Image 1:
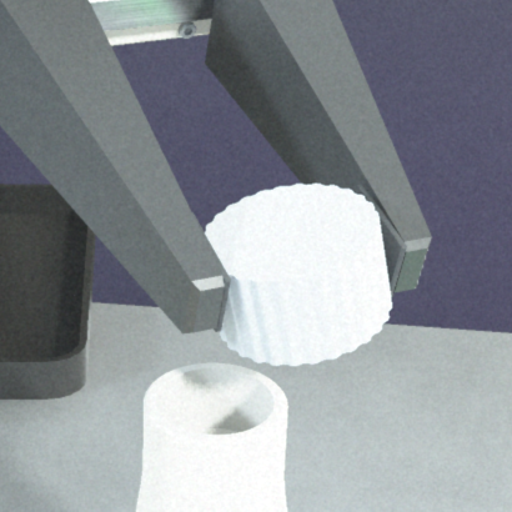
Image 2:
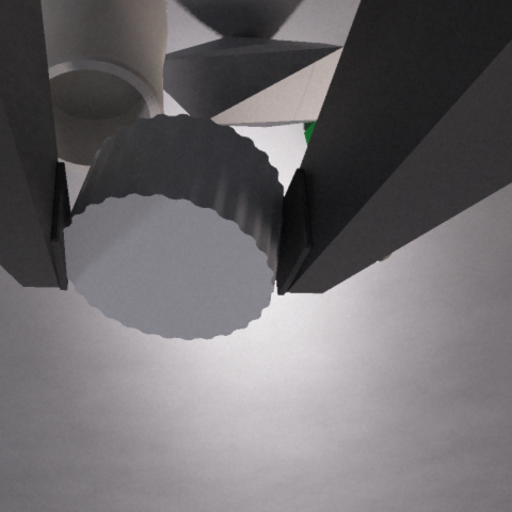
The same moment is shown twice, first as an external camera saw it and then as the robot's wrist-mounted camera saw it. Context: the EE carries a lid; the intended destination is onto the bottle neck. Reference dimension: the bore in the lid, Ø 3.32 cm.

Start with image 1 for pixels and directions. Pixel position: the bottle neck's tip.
[215, 400]
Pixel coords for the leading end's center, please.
[304, 311]
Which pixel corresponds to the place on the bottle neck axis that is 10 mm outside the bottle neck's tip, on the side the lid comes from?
[217, 361]
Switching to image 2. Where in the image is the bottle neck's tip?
[89, 120]
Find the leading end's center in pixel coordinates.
[185, 193]
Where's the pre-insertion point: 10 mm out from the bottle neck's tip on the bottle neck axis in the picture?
[87, 152]
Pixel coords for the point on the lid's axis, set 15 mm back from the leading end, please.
[170, 249]
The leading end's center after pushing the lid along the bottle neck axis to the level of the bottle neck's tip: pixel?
[181, 129]
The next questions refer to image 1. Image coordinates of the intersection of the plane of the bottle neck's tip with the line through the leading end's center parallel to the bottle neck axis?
[299, 386]
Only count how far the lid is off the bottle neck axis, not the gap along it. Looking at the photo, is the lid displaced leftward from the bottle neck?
No
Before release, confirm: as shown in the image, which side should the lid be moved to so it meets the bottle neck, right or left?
Left
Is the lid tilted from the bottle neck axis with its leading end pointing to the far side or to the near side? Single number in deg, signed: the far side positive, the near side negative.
5
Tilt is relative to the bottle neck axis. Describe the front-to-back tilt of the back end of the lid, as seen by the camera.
Leaning toward the camera
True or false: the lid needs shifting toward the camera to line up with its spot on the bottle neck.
True
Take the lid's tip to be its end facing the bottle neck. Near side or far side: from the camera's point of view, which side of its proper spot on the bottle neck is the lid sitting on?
Far side
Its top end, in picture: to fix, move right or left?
right
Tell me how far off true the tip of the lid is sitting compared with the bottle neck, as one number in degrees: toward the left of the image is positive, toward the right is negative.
-12°
